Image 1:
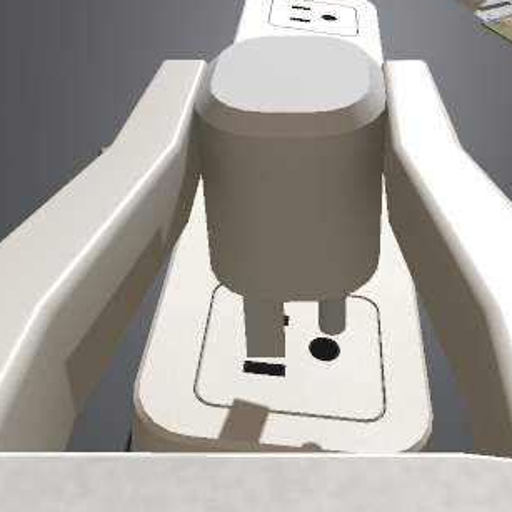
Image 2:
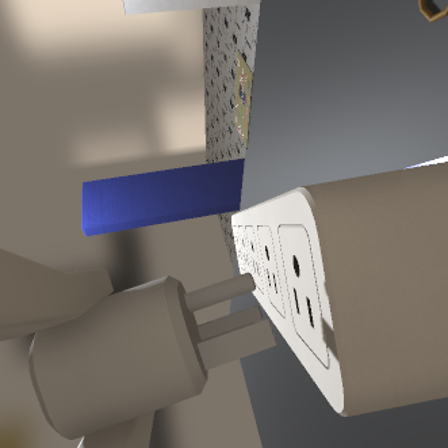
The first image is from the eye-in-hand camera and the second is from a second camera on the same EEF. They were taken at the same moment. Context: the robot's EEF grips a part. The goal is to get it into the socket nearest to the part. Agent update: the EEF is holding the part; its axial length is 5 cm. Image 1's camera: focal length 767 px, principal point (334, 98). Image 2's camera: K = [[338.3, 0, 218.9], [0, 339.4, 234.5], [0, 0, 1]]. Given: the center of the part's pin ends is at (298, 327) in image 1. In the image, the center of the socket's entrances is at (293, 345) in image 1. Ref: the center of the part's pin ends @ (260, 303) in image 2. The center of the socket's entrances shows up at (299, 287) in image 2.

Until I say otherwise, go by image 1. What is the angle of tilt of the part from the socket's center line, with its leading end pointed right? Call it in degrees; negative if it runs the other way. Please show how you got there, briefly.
Leading end at (298, 327)
50 mm back along its center line: (291, 72)
If it were straight, that would be at (343, 72)
The difference has a component of 50.2 px left
At about 6.95 px/mm, that's 50.2 / 6.95 = 7.2 mm
Its tail end leans asin(7.2 / 50) = 8° that way, so its leading end points right
Final answer: 8

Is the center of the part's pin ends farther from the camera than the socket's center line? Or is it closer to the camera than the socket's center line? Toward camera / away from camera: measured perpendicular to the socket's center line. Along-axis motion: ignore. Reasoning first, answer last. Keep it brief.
Image 1: leading end at (298, 327), socket at (293, 345)
Image 2: leading end at (260, 303), socket at (299, 287)
Let g be the gap along the axis, d the offset away from image 1's camera, and s the offset to the right in image 1
s ≈ 0.3 mm
In image 1 it looks 3.2 mm out along the axis: 0.7 g + 0.71 d = 3.2
In image 2 it looks 10.0 mm out along the axis: 0.97 g + 0.22 d - 0.07 s = 10.0
Solving: g = 12.0 mm, d = -7.3 mm
Final answer: Closer
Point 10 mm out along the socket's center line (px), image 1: (300, 306)
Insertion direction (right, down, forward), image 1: [-0.15, 0.88, 0.46]
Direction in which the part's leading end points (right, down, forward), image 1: [0.00, 0.88, 0.48]
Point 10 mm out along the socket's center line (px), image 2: (263, 294)
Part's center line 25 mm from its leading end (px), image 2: (163, 337)
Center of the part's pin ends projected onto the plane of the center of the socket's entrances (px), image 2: (308, 294)
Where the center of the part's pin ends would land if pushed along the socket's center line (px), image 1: (290, 375)

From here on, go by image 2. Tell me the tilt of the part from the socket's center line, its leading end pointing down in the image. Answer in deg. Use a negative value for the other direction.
-9

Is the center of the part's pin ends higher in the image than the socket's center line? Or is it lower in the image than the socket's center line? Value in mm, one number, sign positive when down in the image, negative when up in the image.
2.1

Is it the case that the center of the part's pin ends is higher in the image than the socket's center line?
No
